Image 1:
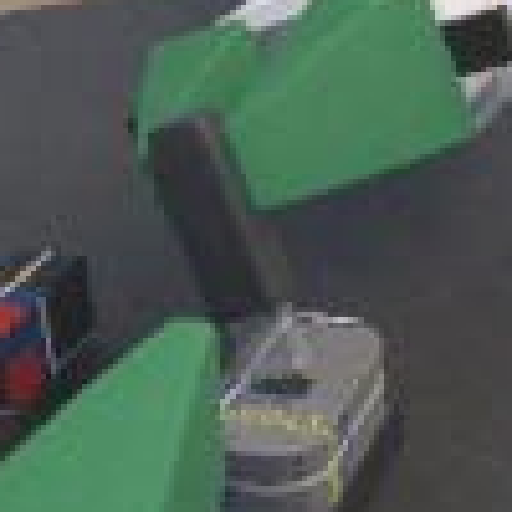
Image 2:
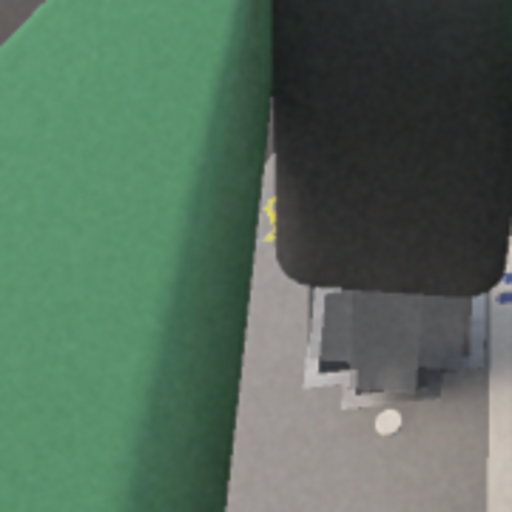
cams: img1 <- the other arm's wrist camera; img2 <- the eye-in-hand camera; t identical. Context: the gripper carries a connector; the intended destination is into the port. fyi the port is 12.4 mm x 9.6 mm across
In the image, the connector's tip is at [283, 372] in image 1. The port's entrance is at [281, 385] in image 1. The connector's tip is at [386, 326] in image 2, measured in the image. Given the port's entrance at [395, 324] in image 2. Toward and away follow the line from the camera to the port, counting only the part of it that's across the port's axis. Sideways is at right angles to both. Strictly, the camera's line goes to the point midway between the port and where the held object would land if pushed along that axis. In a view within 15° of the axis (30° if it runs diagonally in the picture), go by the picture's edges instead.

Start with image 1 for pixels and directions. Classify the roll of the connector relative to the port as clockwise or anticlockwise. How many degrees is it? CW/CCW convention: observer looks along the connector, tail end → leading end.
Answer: clockwise, 1 deg
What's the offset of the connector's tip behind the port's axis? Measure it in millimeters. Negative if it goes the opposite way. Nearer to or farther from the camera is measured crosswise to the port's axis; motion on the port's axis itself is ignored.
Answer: 1
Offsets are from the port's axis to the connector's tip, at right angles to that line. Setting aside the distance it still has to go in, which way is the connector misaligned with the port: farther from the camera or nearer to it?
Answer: Farther
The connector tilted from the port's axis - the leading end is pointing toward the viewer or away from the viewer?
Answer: toward
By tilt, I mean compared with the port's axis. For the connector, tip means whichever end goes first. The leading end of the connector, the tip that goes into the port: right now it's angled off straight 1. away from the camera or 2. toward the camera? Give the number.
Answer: 2
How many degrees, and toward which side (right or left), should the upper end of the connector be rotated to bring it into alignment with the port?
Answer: 16° to the right
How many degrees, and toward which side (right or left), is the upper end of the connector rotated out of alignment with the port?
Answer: 16° to the left
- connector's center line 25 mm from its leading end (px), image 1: [237, 262]
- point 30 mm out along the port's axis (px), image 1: [267, 254]
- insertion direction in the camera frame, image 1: [0.05, 0.89, 0.46]
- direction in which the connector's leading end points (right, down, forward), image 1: [0.34, 0.90, 0.28]
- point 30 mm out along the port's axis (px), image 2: [272, 80]
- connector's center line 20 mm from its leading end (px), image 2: [395, 181]
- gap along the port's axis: 2 mm
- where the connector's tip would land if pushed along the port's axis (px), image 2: [394, 342]
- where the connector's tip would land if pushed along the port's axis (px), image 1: [284, 381]
